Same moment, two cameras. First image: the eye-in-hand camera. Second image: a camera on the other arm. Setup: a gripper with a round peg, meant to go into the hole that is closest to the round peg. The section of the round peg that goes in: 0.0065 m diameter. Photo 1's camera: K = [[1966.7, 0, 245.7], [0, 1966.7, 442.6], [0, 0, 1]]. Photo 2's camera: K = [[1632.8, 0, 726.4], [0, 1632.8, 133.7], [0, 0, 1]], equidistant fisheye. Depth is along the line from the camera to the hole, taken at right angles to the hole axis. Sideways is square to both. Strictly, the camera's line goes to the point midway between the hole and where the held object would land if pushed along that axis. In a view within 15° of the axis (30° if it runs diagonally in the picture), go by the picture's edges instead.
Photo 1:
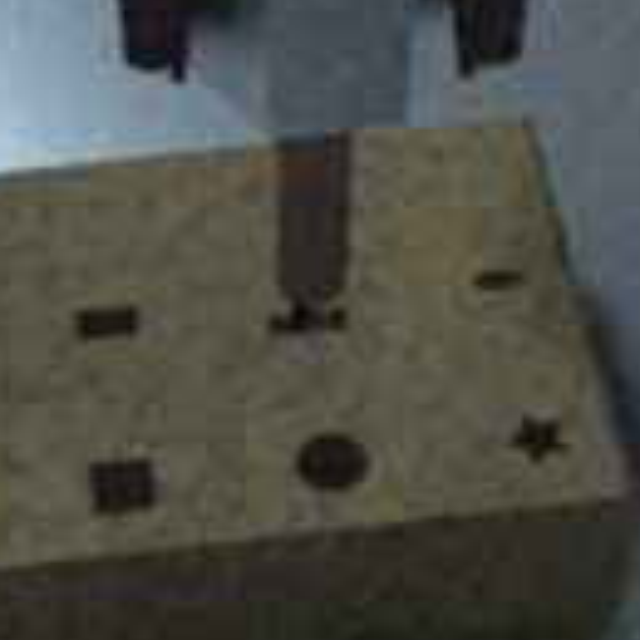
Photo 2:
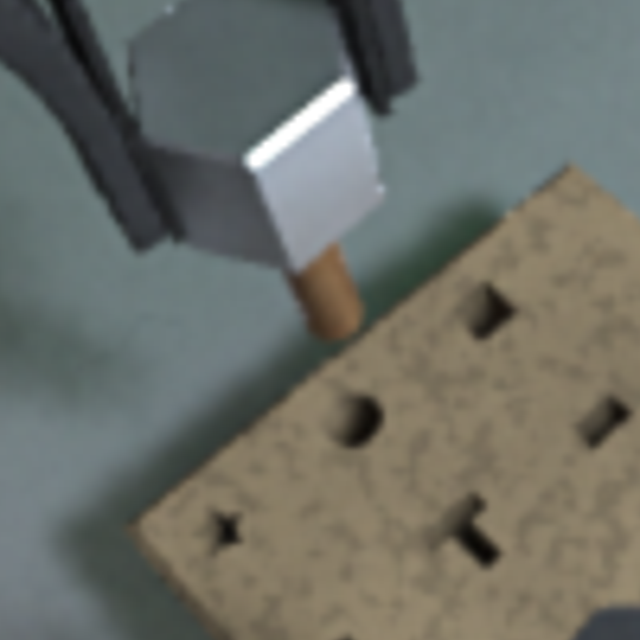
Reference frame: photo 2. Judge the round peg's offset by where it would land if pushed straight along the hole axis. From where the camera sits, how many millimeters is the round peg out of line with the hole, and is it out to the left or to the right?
2 mm, to the right

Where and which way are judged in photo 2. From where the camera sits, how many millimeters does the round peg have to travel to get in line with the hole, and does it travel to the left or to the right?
2 mm, to the left

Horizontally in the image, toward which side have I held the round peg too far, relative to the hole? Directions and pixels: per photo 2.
The right.

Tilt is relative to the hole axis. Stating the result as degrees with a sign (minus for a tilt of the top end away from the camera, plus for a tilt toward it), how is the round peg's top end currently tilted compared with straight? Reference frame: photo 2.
+1.6°

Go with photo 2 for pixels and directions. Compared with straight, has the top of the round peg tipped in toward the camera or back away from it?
It has tipped 1.6 degrees in toward the camera.

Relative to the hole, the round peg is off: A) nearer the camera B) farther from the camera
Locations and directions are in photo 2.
A

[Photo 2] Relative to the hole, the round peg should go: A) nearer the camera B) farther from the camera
B
